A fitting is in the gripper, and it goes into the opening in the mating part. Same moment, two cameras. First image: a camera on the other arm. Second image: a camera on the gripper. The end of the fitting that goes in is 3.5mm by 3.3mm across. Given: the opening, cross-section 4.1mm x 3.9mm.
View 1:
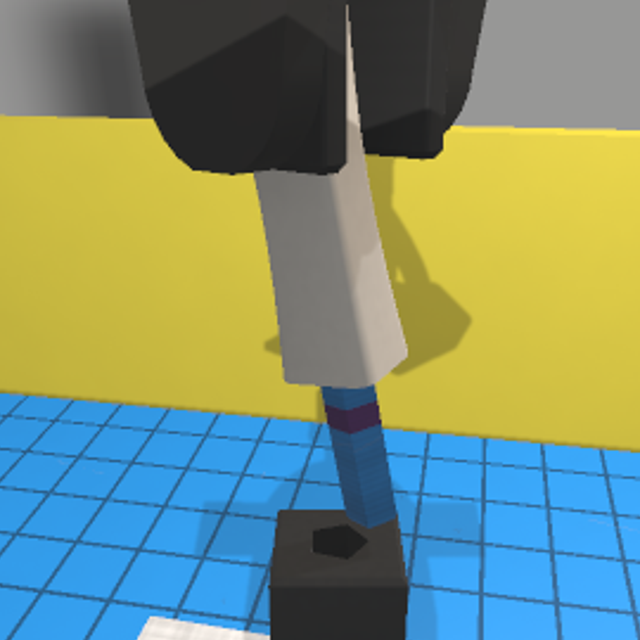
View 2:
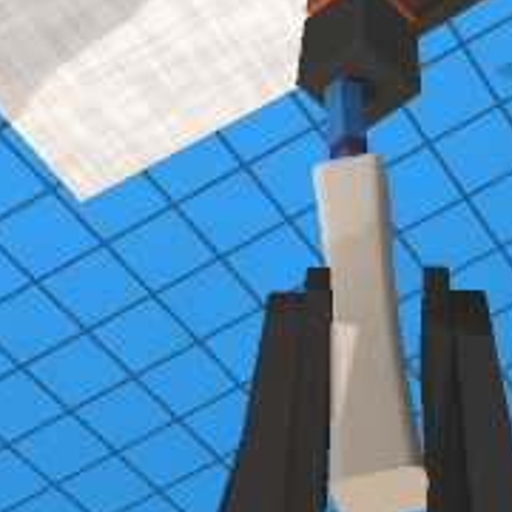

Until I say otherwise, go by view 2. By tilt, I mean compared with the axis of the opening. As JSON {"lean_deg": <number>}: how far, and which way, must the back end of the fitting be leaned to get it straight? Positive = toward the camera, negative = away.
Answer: {"lean_deg": 8}
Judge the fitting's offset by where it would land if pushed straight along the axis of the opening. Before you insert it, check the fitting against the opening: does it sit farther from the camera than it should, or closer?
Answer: Closer
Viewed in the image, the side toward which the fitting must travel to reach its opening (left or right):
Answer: Right
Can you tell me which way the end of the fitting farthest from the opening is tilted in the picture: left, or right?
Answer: Right
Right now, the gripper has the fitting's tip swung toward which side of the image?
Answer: Left
